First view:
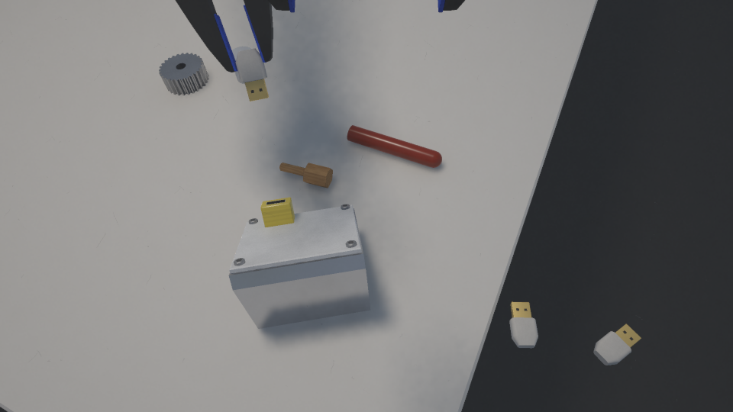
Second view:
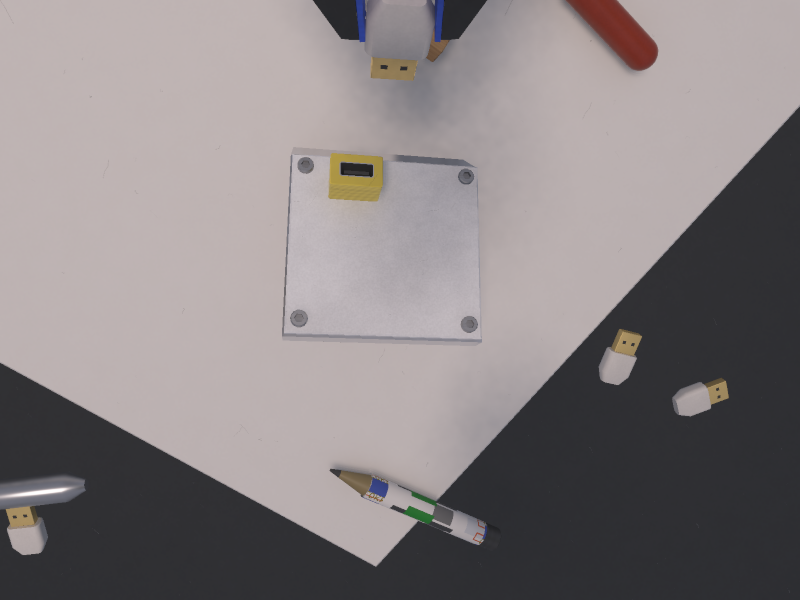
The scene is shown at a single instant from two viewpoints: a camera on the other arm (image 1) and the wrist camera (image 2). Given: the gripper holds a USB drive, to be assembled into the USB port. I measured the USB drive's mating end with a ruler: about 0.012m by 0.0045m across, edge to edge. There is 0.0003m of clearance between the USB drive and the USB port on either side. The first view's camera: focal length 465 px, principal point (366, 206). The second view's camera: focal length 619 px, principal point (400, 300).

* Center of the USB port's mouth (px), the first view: (275, 202)
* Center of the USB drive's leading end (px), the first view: (259, 99)
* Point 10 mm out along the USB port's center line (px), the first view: (273, 188)
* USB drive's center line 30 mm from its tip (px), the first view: (246, 50)
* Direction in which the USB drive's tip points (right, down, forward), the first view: [0.18, 0.92, 0.36]
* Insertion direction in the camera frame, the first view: [0.13, 0.92, 0.36]
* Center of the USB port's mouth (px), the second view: (356, 169)
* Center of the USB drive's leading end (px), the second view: (392, 72)
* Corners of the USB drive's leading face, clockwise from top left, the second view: (370, 64), (413, 66), (413, 81), (370, 78)
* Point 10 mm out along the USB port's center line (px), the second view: (358, 158)
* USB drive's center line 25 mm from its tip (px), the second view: (401, 11)
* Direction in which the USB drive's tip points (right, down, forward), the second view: [-0.10, 0.23, 0.97]
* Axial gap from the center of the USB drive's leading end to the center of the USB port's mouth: 71.5 mm
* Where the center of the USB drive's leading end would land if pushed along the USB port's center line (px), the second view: (366, 179)
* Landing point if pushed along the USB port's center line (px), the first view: (281, 203)
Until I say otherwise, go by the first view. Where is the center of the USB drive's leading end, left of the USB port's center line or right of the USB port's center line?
Right
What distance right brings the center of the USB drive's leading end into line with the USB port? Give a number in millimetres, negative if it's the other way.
-3.4
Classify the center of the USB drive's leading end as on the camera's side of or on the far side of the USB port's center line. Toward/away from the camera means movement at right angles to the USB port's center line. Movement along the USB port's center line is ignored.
Camera's side
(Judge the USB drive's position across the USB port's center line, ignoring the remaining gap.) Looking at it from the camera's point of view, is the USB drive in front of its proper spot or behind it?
front
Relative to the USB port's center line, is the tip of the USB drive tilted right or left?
Right
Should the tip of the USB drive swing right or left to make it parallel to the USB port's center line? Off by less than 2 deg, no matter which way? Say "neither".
Left
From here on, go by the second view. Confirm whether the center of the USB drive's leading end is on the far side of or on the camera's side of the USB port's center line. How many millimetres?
Camera's side, 3.1 mm
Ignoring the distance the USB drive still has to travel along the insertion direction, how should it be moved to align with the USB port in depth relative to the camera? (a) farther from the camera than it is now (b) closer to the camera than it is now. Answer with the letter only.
a
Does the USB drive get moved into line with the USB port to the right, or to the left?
left
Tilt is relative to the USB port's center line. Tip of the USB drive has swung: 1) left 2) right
2
